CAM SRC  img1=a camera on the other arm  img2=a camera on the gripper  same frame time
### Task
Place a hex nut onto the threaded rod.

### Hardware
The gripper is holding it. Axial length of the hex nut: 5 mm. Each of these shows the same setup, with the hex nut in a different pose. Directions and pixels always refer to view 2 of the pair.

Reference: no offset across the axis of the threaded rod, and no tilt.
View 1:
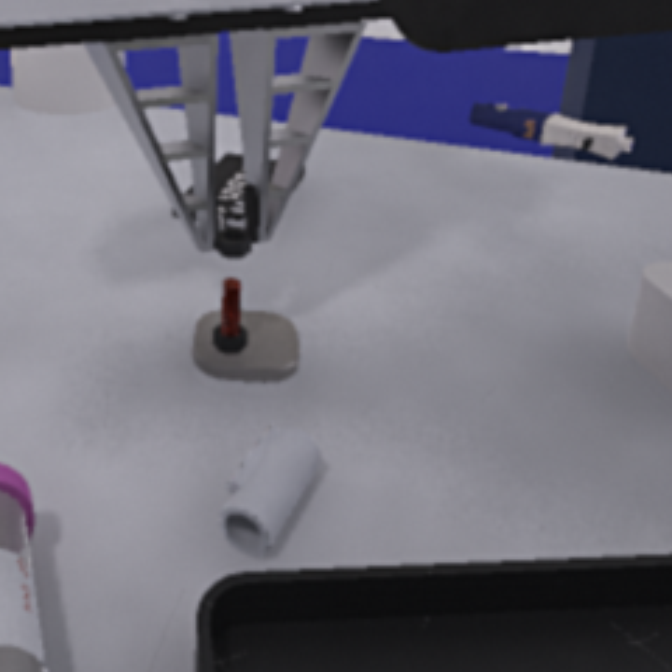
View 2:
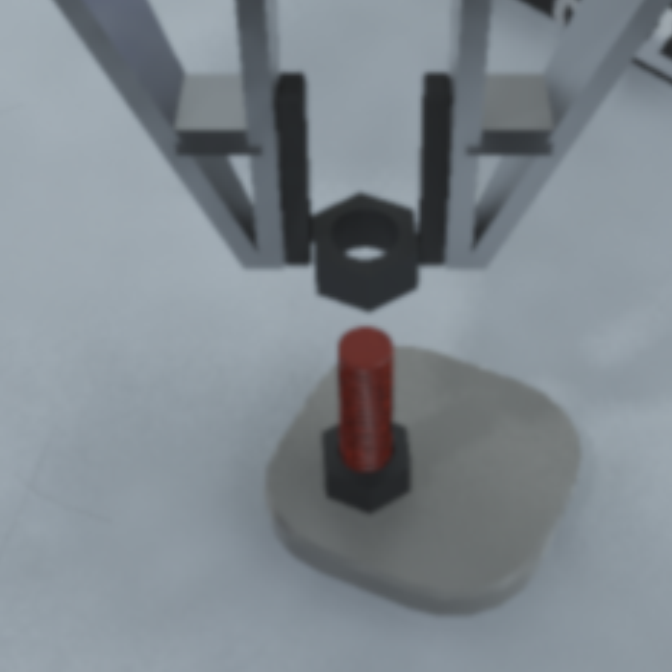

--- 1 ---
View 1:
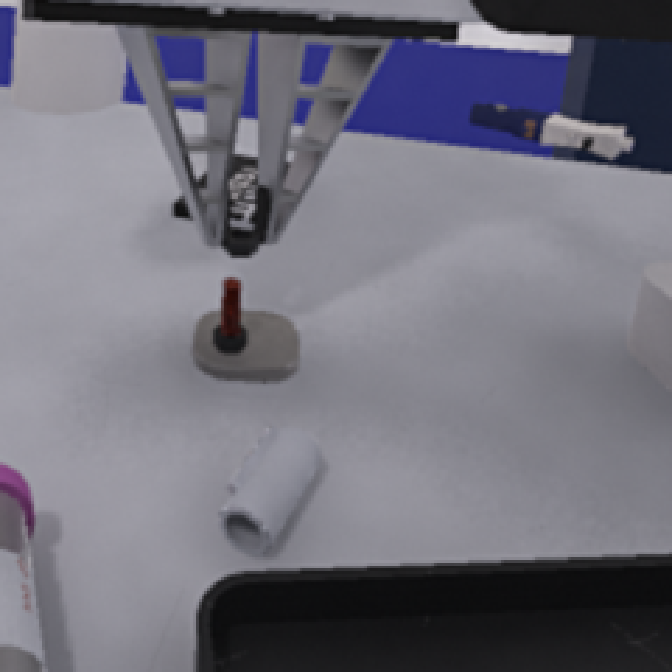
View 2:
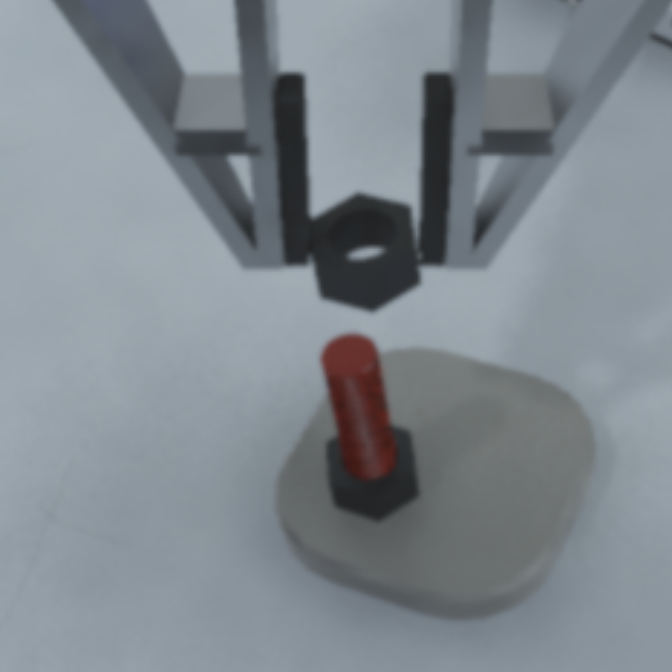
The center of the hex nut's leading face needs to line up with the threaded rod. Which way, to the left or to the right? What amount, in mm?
3.3 mm left
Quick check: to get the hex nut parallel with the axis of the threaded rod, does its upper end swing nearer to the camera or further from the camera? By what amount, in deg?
0°
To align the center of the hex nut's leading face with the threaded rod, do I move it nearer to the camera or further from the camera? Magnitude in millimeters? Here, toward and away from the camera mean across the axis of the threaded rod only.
1.2 mm nearer
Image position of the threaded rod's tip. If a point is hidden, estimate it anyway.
(349, 353)
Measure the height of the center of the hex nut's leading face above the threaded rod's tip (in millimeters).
9.5

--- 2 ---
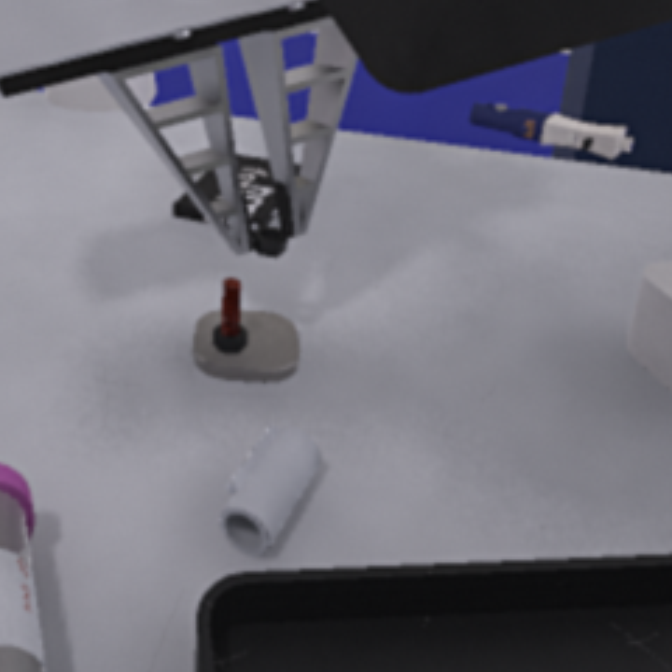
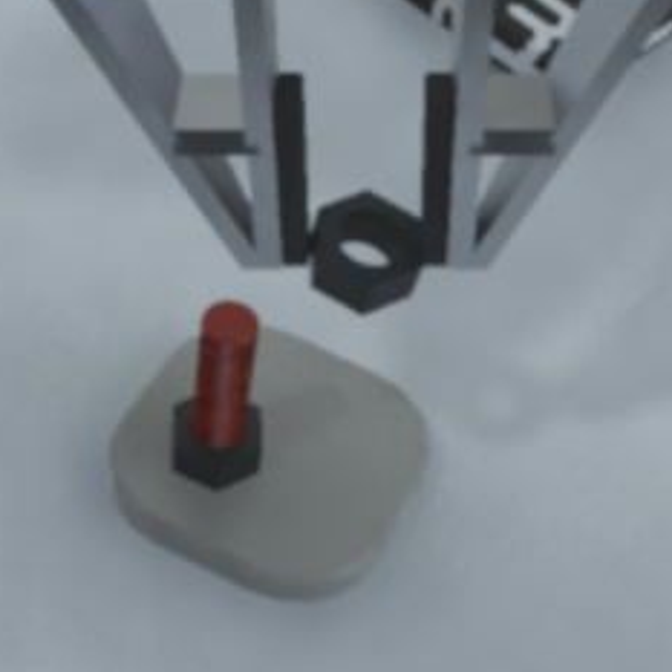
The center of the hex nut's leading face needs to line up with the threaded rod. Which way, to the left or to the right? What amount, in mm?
11.4 mm left
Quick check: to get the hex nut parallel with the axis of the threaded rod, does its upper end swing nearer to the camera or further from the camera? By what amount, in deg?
7° further
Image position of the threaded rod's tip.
(230, 320)
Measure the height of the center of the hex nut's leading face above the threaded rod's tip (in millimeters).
9.4

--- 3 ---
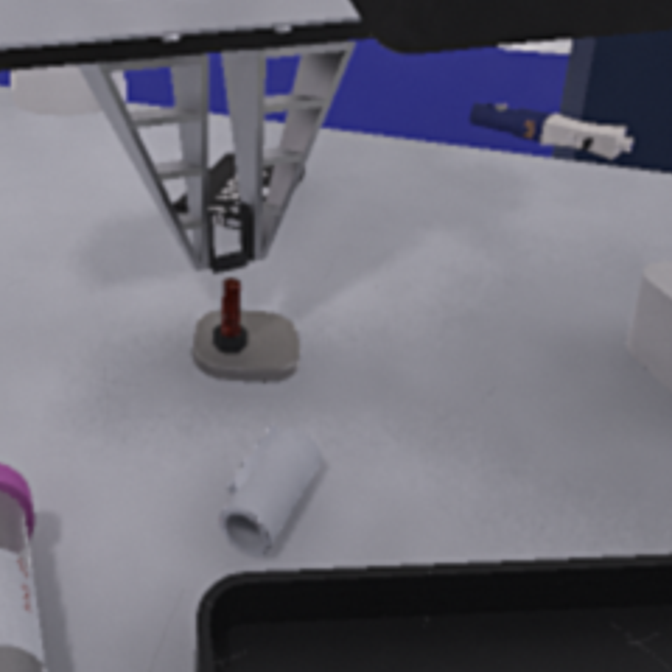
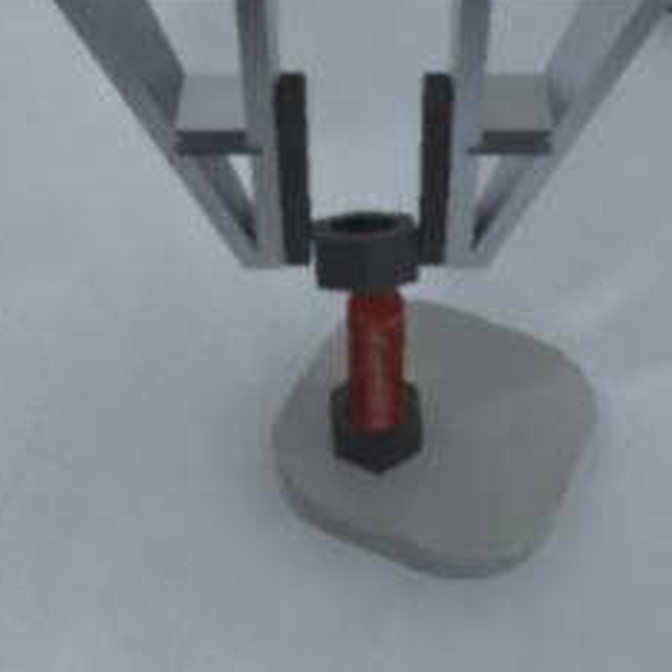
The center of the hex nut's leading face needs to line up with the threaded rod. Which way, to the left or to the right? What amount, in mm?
0.9 mm right
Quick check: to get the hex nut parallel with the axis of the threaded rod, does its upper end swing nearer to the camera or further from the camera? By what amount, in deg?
31° nearer
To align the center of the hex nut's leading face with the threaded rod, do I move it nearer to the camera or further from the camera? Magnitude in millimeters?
0.8 mm further
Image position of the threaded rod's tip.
(376, 303)
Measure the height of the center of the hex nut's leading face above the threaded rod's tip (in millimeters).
4.6

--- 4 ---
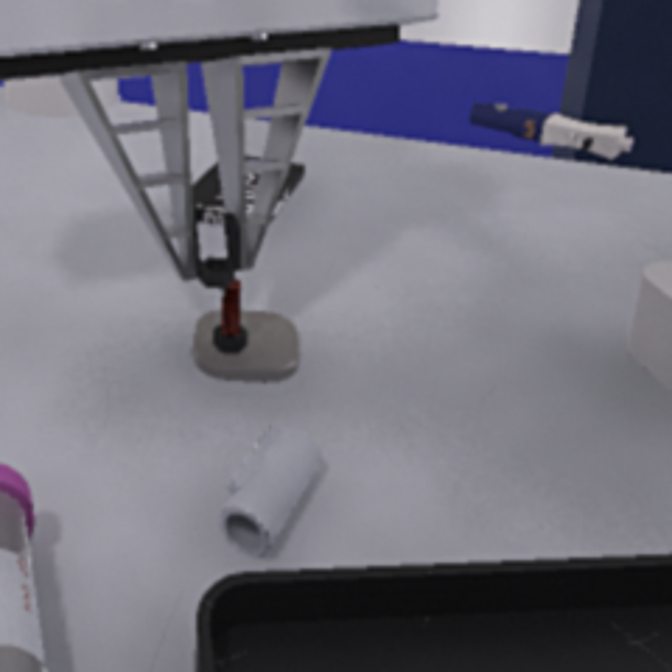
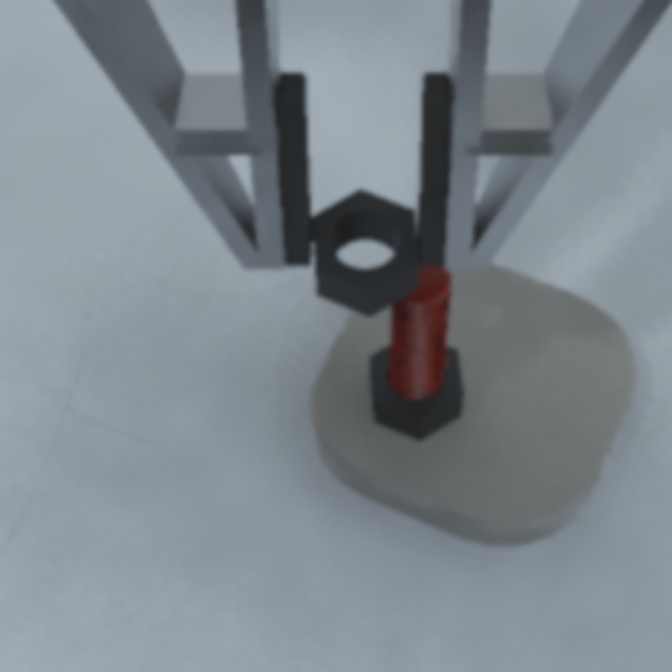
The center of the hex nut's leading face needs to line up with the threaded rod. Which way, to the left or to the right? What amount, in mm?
5.4 mm right
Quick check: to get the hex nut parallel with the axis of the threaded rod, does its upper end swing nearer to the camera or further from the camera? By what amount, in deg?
4° further
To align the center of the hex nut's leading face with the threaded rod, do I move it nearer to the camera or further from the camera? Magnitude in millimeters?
0.2 mm further
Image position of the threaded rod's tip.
(421, 279)
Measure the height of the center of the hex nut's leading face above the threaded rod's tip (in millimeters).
1.7
